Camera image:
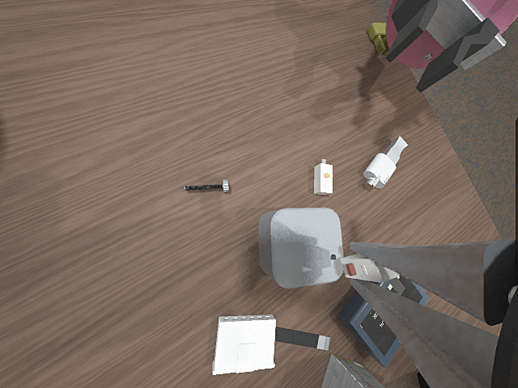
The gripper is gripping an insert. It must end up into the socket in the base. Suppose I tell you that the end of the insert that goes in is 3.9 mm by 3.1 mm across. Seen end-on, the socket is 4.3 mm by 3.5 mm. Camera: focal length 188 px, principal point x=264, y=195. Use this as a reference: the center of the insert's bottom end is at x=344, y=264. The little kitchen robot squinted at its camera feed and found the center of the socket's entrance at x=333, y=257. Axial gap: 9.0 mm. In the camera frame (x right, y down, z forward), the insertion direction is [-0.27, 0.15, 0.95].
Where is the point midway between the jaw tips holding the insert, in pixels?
x=352, y=262
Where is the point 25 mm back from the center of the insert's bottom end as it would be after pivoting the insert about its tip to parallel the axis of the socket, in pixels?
x=378, y=275
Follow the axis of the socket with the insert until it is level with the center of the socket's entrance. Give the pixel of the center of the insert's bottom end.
x=334, y=262
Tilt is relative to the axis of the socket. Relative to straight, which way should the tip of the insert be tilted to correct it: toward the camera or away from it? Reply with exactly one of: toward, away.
toward
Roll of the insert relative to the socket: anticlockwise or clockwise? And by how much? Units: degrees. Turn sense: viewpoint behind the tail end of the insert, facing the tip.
Unclear from this view: probably between 12° clockwise and 33° anticlockwise. I'd look again from closer, or from another side.
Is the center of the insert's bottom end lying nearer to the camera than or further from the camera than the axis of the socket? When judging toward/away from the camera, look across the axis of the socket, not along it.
further
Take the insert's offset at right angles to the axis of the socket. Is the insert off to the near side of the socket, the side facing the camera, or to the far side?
far
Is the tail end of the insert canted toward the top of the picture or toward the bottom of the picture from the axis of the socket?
up
